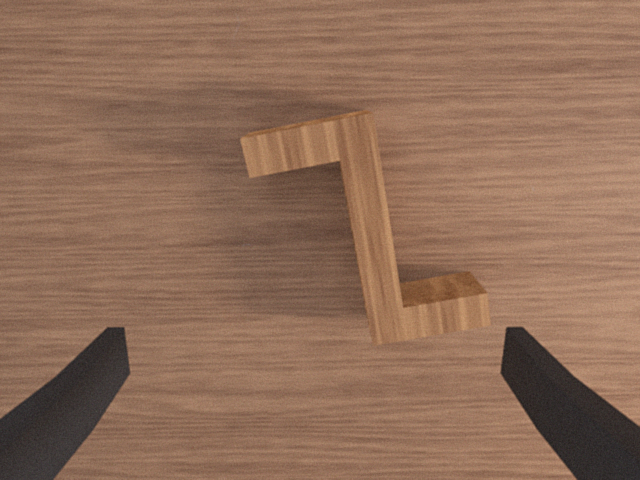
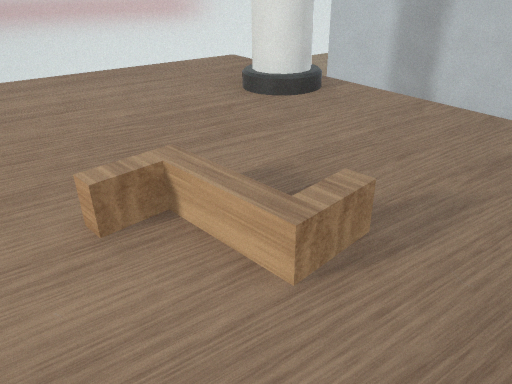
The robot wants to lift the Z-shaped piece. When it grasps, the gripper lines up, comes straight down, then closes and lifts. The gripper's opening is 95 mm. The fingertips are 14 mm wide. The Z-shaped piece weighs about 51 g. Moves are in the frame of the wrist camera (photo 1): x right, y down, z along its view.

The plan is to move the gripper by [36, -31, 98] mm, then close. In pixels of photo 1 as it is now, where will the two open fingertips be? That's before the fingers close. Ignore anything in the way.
[291, 234] and [501, 234]

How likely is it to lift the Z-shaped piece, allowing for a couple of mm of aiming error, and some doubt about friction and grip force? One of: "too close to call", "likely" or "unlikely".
likely
